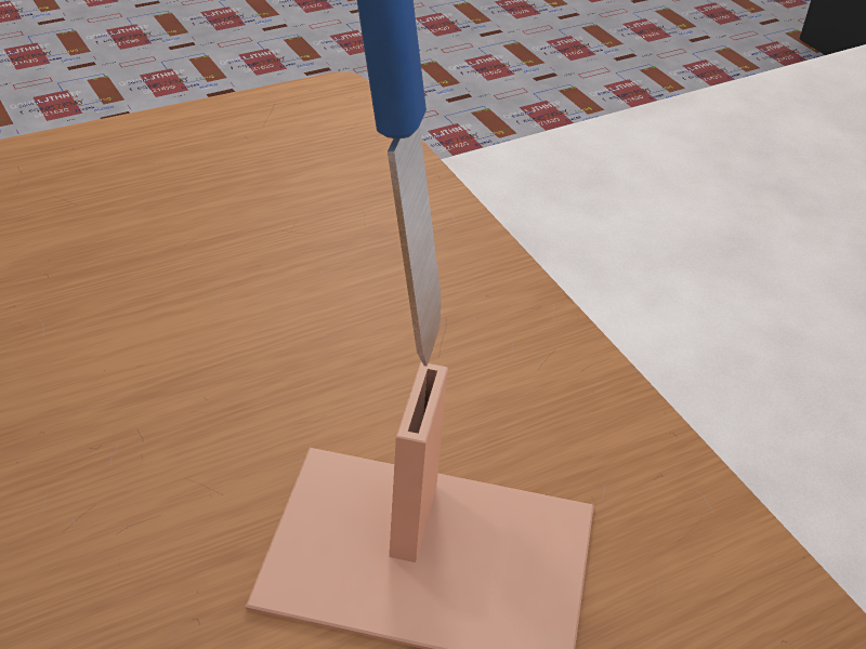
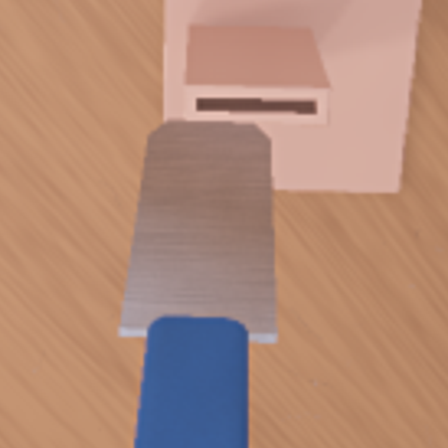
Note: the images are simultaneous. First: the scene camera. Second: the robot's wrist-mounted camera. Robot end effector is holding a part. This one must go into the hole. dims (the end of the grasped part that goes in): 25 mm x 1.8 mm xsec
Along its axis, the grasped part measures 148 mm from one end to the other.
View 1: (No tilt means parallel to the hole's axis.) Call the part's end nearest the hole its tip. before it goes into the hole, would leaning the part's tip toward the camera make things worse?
yes
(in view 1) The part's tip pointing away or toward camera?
toward
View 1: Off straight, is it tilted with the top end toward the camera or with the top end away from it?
Top away
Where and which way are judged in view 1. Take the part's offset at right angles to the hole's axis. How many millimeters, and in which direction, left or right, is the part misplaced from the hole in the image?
1.4 mm, right
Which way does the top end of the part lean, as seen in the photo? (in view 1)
Left
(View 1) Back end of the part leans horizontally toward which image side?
Left
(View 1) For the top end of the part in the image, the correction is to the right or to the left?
right
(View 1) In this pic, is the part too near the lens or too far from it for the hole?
Too far
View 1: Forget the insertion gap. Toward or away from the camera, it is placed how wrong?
Too far away from the camera
